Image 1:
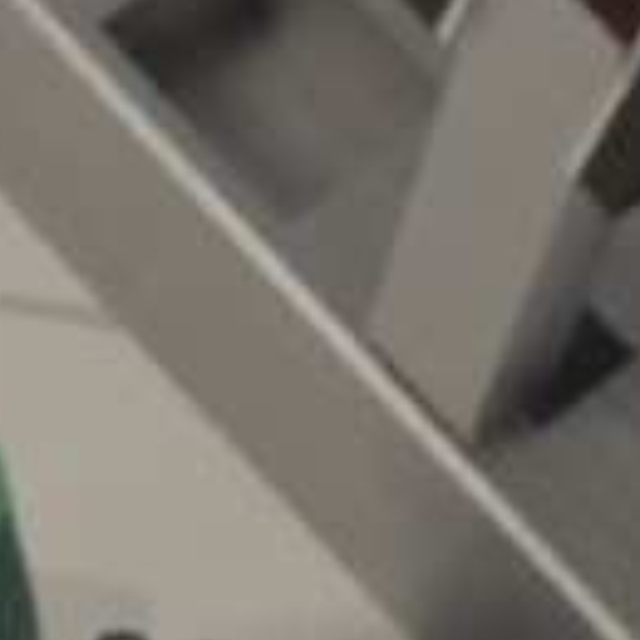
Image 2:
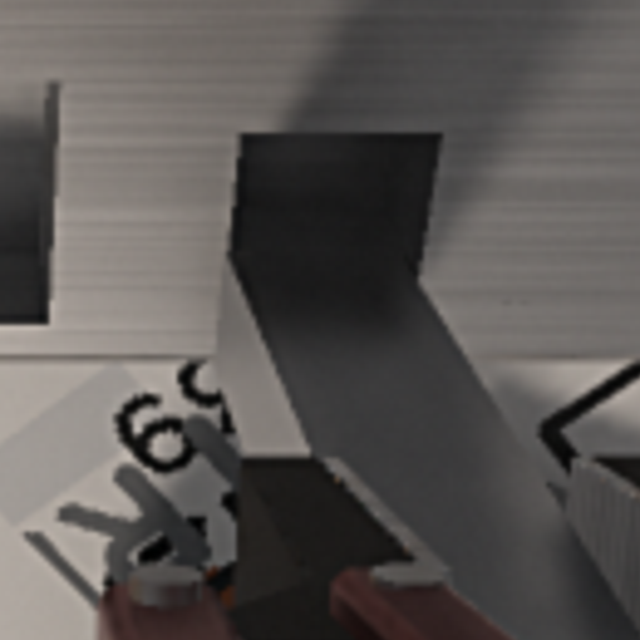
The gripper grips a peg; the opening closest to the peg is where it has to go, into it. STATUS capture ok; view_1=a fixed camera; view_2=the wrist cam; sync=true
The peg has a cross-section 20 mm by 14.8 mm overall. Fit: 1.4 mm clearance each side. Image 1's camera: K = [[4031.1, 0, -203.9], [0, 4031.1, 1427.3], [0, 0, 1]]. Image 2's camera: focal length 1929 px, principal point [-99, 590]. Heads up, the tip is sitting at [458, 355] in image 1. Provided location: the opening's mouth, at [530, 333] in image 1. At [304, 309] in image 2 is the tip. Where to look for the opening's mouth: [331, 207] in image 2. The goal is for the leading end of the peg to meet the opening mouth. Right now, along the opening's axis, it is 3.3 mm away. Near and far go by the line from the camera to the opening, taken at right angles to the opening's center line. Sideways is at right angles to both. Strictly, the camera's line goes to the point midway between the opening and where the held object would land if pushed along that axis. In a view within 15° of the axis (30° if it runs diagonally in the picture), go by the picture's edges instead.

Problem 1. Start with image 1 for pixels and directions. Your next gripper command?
Shift the peg 8 mm right and 8 mm away from the camera. Then guide it straight in.

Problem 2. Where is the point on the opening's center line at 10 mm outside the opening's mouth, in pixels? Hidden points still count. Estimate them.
[545, 292]

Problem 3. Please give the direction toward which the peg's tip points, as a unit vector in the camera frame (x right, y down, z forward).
[-0.04, 0.27, 0.96]

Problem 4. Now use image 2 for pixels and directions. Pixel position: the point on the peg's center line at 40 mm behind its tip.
[383, 471]

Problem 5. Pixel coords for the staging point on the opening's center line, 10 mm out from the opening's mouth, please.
[348, 243]

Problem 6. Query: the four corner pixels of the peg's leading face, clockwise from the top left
[224, 249], [398, 248], [381, 366], [213, 367]

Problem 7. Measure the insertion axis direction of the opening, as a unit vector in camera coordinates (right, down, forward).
[0.00, -0.56, 0.83]

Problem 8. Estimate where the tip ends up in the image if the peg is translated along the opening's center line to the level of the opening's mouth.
[299, 297]

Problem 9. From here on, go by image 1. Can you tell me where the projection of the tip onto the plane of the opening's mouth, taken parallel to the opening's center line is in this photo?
[453, 368]

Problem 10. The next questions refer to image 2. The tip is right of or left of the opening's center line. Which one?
left

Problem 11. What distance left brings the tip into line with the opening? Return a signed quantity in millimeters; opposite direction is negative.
-7
